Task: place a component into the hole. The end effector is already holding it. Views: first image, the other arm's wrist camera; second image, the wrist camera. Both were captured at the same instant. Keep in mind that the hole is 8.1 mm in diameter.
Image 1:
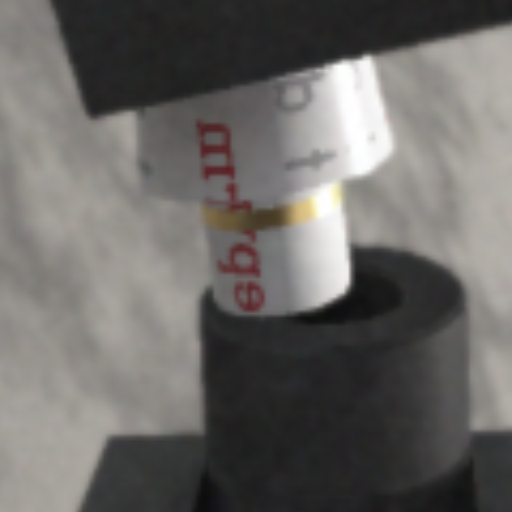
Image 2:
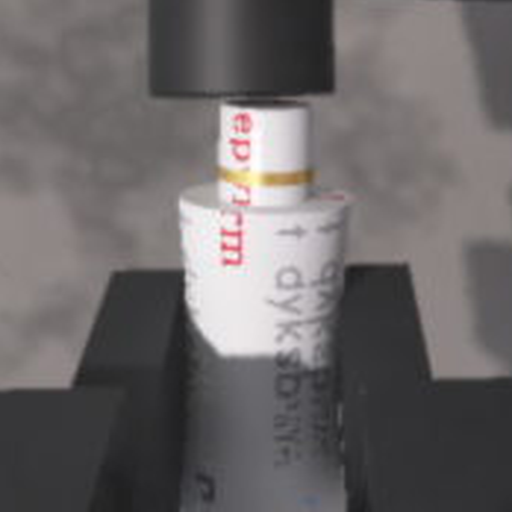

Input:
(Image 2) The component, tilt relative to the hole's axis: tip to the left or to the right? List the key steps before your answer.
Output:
Tip at [267, 104]
30 mm back along its center line: [261, 483]
If it were straight, that would be at [273, 499]
The difference has a component of 12.0 px to the left
At about 12.64 px/mm, that's 12.0 / 12.64 = 0.9 mm
Its tail end leans asin(0.9 / 30) = 2° that way, so its tip points to the right
So: right

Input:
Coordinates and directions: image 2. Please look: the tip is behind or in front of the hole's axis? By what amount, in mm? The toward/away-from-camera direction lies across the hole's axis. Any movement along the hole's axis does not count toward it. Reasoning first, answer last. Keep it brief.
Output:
Image 2: tip at [267, 104], hole at [241, 97]
Image 1: tip at [283, 292], hole at [332, 291]
Let g be the gap along the axis, d the offset away from image 2's camera, and s the offset to the right in image 2
s ≈ 2.1 mm
In image 2 it looks 0.6 mm out along the axis: 1.0 g = 0.6
In image 1 it looks -2.8 mm across the axis (right is positive): -0.94 d - 0.33 s = -2.8
Solving: g = 0.6 mm, d = 2.2 mm
So: behind, 2.2 mm

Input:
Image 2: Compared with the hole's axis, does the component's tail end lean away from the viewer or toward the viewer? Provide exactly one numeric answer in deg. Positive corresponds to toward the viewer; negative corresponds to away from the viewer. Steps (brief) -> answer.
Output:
Tip at [267, 104]
30 mm back along its center line: [261, 483]
If it were straight, that would be at [273, 499]
The difference has a component of 13.0 px away from the viewer
At about 3.72 px/mm, that's 13.0 / 3.72 = 3.5 mm
Its tail end leans asin(3.5 / 30) = 7° that way, so its tip points toward the viewer
So: -7
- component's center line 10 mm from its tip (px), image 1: [258, 117]
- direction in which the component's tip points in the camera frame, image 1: [0.14, 0.99, 0.07]
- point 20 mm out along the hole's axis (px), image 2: [244, 360]
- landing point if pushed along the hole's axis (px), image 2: [267, 96]
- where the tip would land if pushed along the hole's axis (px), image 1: [283, 302]
